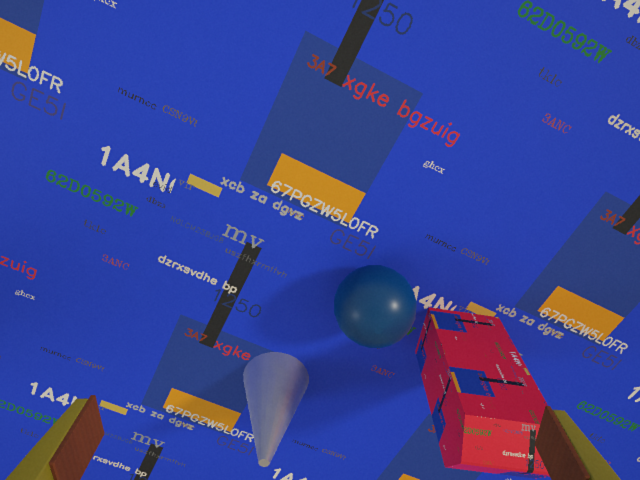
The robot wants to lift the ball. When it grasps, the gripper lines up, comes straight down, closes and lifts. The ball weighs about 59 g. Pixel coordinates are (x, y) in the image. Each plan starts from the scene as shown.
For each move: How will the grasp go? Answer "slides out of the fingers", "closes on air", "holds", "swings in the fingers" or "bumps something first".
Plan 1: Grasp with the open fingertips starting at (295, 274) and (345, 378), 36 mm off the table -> closes on air
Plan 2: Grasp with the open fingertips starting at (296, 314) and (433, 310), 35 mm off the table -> holds
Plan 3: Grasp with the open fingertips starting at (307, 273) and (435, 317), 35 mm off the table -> holds
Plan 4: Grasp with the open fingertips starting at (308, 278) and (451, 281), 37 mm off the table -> slides out of the fingers
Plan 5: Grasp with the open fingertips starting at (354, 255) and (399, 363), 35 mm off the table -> holds
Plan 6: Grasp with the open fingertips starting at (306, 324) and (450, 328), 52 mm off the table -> slides out of the fingers
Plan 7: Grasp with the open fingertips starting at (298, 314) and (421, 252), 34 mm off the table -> slides out of the fingers
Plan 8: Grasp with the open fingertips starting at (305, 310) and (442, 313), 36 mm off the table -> holds
